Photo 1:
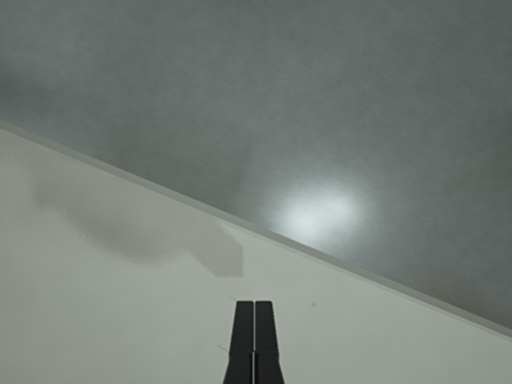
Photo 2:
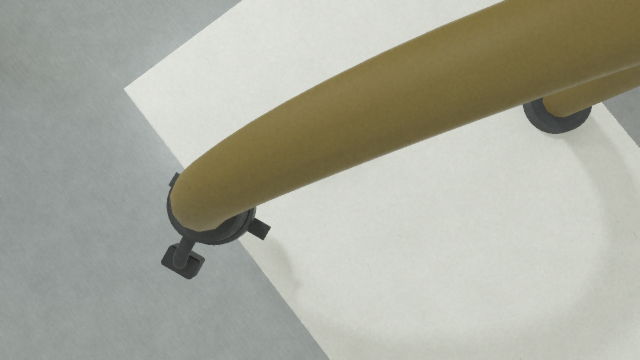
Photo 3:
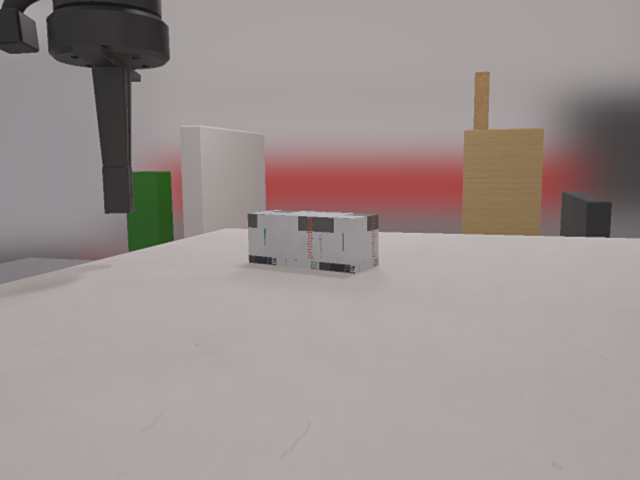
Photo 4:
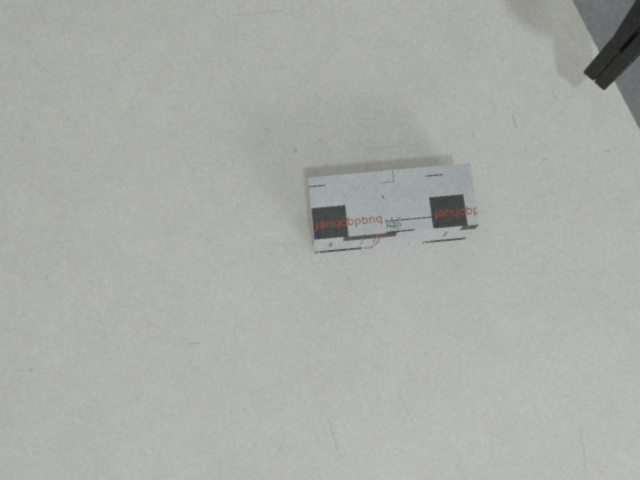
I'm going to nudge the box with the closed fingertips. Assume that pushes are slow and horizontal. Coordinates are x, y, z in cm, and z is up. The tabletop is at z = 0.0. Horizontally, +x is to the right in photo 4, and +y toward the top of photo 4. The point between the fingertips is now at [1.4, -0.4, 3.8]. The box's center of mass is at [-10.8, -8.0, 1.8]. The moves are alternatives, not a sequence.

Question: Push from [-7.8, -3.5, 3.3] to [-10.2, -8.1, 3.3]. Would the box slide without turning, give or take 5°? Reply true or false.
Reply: false

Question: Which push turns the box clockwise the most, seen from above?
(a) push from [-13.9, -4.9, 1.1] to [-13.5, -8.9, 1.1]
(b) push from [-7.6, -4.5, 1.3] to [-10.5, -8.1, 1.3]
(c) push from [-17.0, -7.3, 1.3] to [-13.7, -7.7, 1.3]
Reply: (b)

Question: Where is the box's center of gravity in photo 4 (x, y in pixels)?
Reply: [389, 209]

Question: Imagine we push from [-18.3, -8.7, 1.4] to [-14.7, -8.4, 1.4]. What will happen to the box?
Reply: It slides along with almost no turn.

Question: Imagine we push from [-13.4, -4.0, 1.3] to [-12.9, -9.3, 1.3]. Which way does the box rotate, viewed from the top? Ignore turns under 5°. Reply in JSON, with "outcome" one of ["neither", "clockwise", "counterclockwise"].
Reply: {"outcome": "counterclockwise"}

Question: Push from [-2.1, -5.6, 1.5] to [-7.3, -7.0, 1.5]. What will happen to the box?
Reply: It slides along with almost no turn.

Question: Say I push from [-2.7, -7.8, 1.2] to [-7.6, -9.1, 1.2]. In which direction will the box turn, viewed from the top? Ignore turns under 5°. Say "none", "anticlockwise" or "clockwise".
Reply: clockwise

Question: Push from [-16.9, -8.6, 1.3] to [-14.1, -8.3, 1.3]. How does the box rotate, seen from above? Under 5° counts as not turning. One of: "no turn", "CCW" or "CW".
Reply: no turn

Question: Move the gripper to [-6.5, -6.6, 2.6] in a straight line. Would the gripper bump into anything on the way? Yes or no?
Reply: Yes

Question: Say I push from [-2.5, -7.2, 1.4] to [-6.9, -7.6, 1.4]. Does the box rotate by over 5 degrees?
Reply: No

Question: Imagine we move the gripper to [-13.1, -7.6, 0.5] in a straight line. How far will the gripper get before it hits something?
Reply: About 10.0 cm

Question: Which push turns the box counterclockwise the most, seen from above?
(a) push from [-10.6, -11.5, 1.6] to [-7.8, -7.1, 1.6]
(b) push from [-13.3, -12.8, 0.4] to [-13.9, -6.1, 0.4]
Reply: (a)

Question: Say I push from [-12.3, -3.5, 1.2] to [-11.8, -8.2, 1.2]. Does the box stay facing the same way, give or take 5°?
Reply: No.

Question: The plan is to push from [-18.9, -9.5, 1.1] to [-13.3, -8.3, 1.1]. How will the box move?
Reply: It slides along with almost no turn.
